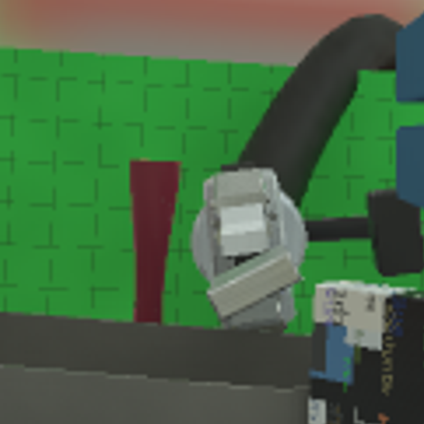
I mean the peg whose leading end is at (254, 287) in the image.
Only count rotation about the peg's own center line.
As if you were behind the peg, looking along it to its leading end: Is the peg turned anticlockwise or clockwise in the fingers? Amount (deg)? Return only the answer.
clockwise, 19°

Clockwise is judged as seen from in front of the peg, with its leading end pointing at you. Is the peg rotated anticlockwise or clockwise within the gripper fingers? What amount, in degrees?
anticlockwise, 19°
